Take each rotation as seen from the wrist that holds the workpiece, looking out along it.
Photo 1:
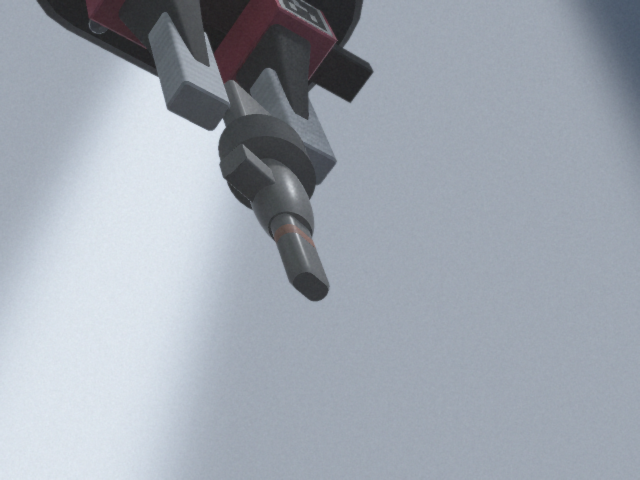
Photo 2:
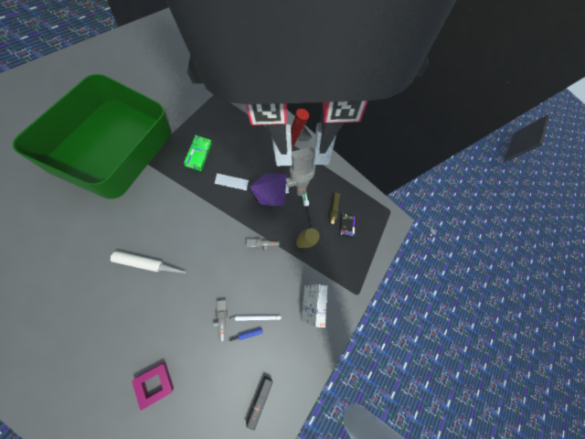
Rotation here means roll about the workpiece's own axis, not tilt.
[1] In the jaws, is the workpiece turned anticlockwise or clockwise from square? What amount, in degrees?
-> Anticlockwise, 14 deg
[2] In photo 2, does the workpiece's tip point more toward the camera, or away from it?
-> Away
